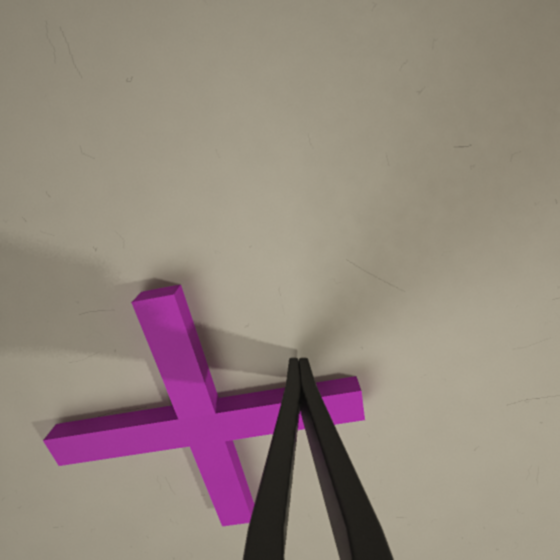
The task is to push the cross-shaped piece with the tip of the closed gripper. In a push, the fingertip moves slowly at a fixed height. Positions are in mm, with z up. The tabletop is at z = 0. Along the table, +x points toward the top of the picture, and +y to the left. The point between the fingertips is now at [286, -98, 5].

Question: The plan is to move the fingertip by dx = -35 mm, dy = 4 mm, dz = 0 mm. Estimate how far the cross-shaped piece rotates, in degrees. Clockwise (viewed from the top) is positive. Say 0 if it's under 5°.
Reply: 20
